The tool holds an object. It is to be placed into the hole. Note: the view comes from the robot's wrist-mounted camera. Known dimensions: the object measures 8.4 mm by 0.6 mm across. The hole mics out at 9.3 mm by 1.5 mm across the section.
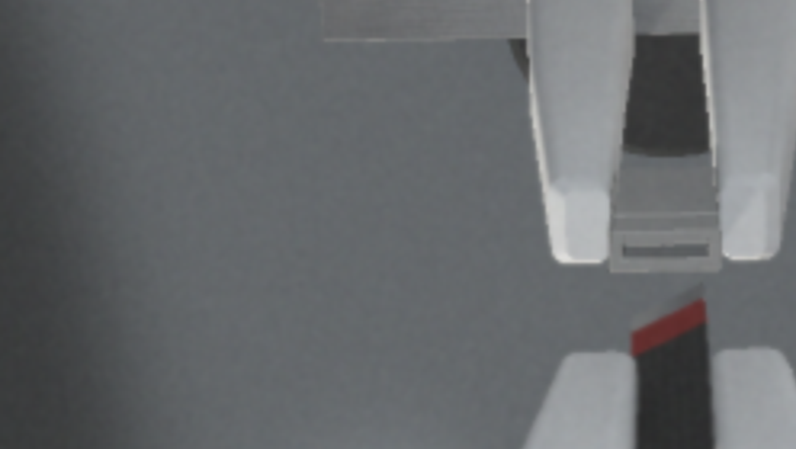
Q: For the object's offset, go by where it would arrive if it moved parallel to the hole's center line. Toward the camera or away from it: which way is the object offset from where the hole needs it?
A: Away
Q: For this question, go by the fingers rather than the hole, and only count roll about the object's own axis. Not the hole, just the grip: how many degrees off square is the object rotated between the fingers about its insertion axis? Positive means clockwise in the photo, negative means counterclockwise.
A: -26.2°
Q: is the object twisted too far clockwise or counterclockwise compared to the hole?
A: counterclockwise
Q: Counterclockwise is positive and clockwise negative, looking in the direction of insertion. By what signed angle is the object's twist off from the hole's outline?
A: +26.2°
